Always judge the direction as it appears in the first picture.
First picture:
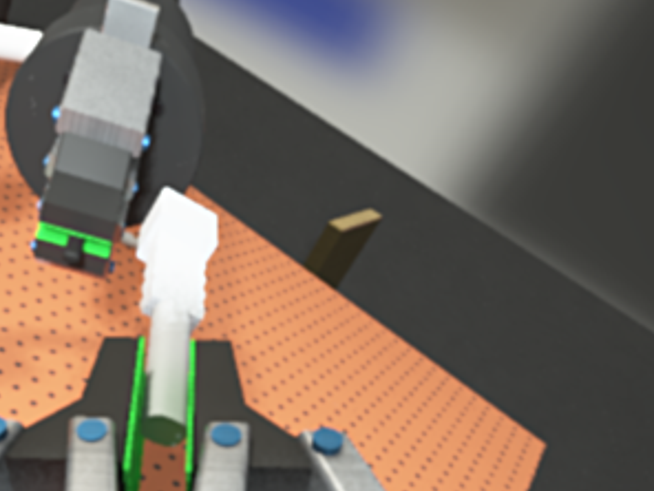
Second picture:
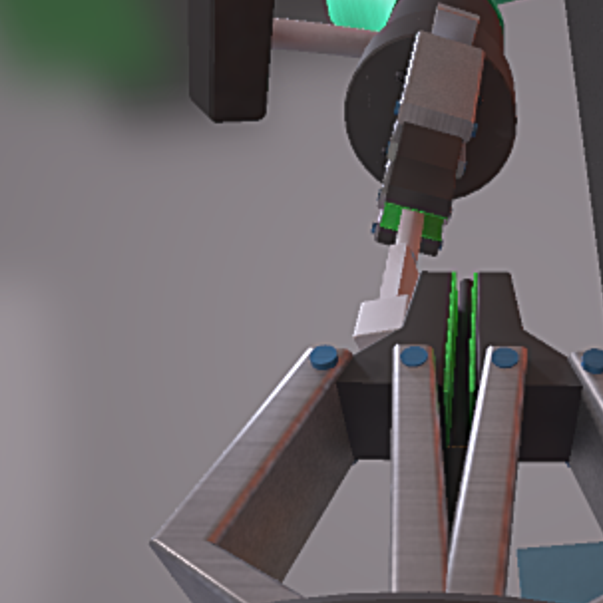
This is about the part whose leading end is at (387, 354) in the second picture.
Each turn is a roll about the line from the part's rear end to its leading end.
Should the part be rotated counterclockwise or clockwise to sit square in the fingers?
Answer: counterclockwise
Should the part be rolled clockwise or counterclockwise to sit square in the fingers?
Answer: counterclockwise
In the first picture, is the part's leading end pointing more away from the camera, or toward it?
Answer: away
